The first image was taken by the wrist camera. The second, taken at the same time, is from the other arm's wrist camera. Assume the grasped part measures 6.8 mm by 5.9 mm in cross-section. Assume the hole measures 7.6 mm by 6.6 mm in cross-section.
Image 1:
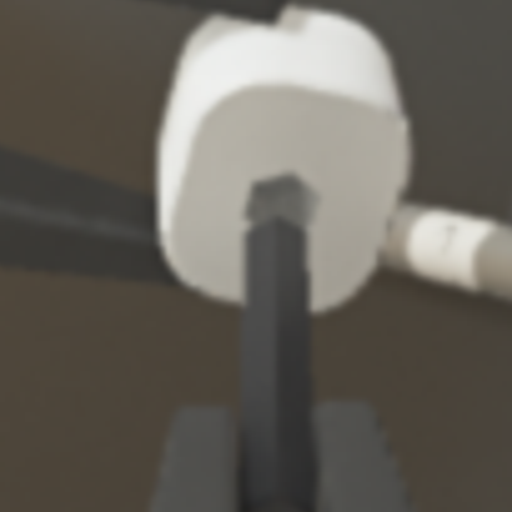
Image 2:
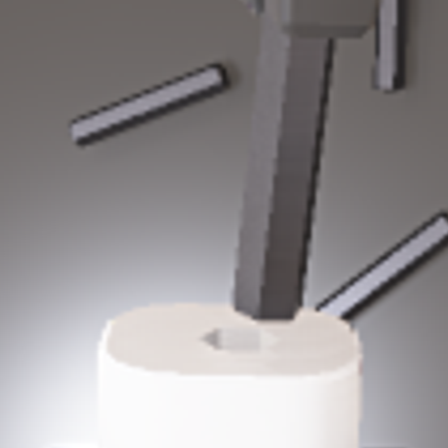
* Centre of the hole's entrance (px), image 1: x=281, y=206
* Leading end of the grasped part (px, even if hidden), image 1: x=276, y=243
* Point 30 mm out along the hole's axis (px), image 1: x=307, y=391
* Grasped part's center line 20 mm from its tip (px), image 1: x=276, y=378
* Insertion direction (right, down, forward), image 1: [-0.03, -0.51, 0.86]
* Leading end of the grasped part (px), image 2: x=266, y=312
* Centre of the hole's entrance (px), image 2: x=239, y=339
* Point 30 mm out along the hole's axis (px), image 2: x=247, y=17
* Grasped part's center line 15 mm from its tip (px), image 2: x=284, y=157
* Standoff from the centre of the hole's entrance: 2.8 mm
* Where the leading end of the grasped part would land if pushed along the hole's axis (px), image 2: x=265, y=340
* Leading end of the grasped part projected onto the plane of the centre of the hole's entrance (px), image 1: x=274, y=228
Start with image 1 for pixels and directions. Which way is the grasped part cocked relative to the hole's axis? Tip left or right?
Right
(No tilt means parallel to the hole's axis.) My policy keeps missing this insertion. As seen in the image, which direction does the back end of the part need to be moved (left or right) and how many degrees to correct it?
Right, 4 degrees
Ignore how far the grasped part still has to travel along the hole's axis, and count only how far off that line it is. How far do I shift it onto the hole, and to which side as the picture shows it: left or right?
0.9 mm to the right
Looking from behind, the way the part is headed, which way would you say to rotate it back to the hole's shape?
Clockwise.
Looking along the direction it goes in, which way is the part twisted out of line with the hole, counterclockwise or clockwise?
It's twisted 15° counterclockwise out of line.
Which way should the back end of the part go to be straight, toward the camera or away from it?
Toward the camera, by 3°.
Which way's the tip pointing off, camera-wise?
Toward the camera.
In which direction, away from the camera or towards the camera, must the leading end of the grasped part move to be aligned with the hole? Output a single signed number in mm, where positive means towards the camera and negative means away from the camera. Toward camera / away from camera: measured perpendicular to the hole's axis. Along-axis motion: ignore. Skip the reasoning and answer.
2.2
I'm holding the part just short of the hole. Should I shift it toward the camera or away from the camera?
I should shift it toward the camera.
